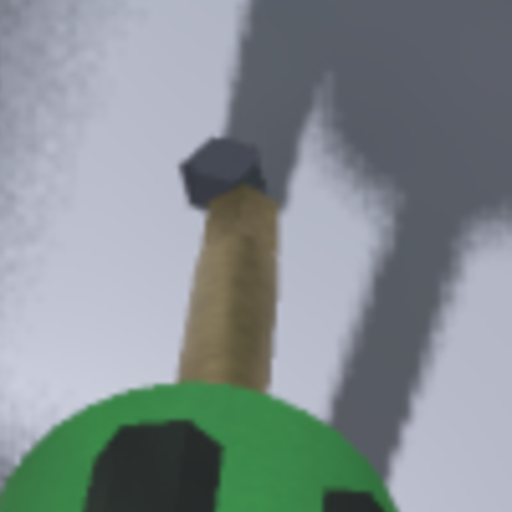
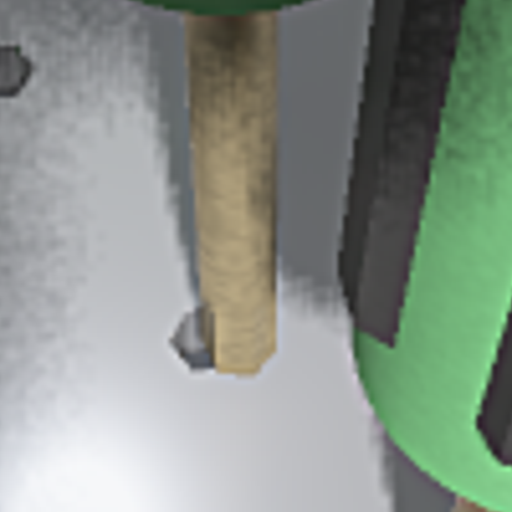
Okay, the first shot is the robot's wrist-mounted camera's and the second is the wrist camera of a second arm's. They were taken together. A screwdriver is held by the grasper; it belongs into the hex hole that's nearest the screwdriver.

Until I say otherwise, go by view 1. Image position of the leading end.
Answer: (244, 220)

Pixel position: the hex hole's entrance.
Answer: (222, 177)

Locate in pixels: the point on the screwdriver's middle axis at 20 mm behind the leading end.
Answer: (229, 335)

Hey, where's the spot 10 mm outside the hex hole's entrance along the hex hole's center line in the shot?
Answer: (219, 232)

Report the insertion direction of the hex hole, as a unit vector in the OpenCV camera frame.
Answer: [0.02, -0.42, 0.91]

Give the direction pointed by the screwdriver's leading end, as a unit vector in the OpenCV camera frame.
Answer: [0.06, -0.40, 0.91]

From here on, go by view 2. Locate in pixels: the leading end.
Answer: (239, 349)

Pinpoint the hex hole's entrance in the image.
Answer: (209, 338)

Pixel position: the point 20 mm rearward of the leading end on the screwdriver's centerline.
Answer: (235, 198)

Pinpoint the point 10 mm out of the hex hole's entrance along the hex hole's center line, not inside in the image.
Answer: (210, 268)

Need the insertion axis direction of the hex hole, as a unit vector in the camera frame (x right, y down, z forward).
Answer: [-0.01, 0.39, 0.92]

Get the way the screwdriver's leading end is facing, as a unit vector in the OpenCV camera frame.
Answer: [0.03, 0.39, 0.92]

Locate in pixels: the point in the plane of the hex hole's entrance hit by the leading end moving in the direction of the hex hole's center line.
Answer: (239, 358)

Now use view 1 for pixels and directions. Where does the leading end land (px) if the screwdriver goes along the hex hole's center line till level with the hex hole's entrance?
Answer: (244, 212)

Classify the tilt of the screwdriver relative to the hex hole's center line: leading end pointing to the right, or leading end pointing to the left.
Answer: Right

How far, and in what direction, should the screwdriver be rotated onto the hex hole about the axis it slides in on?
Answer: 13 degrees counterclockwise

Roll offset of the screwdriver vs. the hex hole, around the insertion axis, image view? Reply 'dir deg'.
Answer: cw 13

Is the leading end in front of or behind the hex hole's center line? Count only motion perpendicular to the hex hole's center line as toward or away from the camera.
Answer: Behind

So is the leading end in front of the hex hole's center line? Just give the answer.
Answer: No

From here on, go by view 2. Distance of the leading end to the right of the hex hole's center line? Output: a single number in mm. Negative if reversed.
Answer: 2.4
